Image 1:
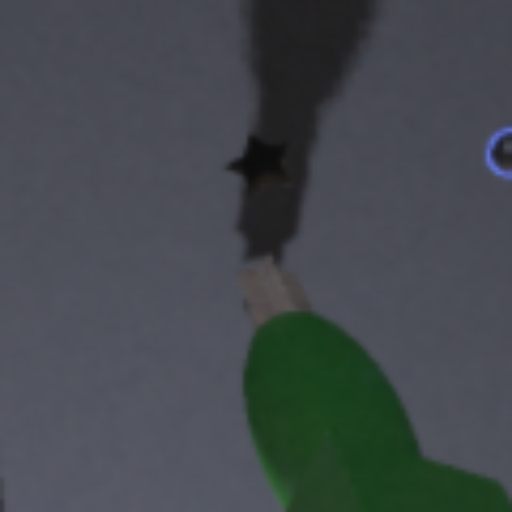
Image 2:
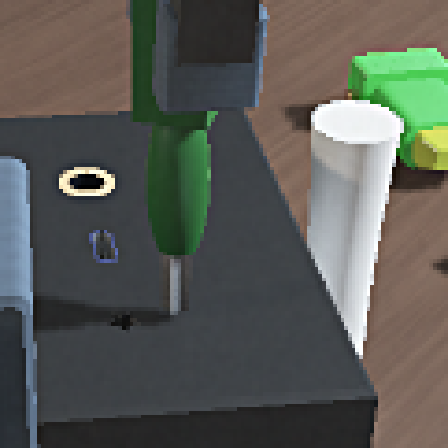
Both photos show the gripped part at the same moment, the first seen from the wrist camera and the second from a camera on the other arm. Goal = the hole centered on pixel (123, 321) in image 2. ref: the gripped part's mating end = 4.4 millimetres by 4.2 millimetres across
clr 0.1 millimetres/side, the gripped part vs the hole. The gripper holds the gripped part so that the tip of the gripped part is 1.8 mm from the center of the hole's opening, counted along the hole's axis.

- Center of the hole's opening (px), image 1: (261, 165)
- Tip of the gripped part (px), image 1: (264, 281)
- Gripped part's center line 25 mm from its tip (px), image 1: (345, 465)
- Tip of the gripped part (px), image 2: (176, 307)
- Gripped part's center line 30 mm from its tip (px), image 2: (178, 125)
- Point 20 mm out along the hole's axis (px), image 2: (127, 208)
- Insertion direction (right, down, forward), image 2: [-0.01, 0.84, 0.54]
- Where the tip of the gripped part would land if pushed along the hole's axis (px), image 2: (175, 317)
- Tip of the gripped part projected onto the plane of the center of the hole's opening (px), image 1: (261, 269)

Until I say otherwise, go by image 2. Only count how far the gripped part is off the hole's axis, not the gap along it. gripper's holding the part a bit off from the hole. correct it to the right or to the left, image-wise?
to the left

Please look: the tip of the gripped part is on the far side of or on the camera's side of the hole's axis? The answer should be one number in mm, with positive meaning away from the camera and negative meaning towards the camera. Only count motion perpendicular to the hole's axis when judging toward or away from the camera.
+2

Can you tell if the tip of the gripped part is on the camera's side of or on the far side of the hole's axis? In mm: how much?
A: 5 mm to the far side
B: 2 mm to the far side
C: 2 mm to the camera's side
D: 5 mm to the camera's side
B

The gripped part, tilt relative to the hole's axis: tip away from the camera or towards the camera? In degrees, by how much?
Towards, 5°

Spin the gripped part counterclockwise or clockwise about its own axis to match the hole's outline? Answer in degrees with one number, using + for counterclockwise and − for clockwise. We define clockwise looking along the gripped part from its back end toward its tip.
+25

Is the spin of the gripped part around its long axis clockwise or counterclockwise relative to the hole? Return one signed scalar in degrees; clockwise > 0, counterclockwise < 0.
+25

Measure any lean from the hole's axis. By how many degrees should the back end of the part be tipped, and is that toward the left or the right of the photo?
2°, toward the right.

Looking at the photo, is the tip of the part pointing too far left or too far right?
It's pointing too far right.

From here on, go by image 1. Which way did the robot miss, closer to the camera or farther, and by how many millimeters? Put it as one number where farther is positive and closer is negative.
+8 mm

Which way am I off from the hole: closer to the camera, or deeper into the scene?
Deeper into the scene.

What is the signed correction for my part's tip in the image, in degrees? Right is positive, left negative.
5°
